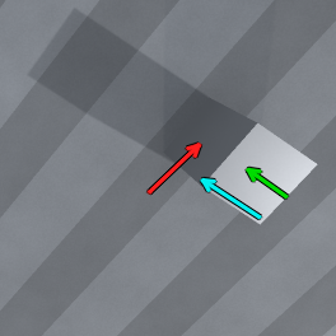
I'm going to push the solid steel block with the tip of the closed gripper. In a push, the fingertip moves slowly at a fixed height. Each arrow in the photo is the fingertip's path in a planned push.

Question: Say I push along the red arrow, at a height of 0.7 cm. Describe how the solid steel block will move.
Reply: It slides, and turns clockwise by about 40° (seen from above).
